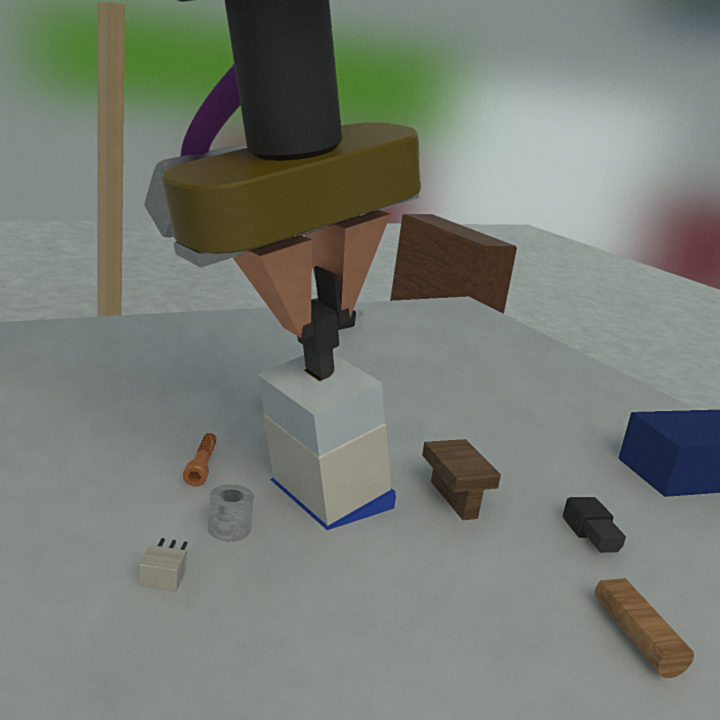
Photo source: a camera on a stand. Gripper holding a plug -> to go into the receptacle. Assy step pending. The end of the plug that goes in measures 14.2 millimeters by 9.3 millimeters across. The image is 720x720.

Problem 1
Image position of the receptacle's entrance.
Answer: (319, 371)
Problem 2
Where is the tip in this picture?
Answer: (321, 370)
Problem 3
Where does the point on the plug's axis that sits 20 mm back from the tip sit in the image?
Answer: (317, 335)
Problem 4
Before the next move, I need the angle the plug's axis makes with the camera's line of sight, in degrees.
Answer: 55 degrees
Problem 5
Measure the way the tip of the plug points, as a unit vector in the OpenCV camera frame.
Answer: [0.05, 0.83, 0.56]
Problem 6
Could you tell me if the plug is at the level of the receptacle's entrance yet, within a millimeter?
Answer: Yes
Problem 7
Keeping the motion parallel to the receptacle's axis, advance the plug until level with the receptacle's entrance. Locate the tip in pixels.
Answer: (321, 371)
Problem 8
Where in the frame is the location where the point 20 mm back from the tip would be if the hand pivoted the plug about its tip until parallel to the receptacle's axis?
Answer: (317, 334)
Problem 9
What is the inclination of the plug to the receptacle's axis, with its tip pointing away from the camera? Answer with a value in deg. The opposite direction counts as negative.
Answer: 4
